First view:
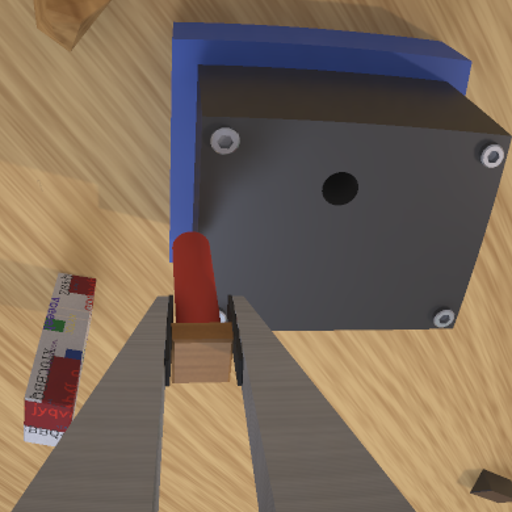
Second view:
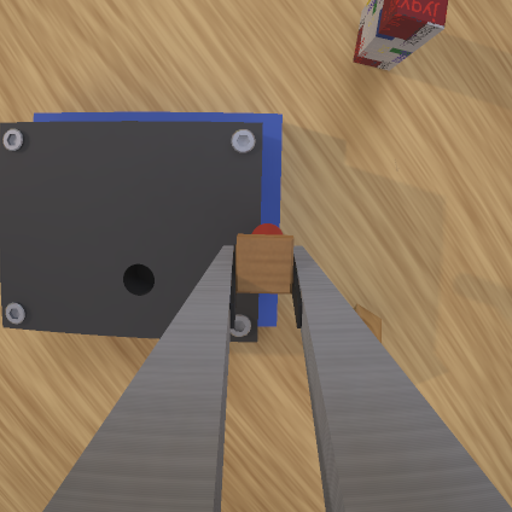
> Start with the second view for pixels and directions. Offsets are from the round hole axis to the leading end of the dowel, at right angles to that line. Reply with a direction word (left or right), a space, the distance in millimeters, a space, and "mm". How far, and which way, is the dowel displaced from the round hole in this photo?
right 37.7 mm
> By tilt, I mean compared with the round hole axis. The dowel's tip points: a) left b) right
b
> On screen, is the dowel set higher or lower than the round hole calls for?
higher
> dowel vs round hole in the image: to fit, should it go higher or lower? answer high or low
low
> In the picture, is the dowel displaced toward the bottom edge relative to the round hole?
No
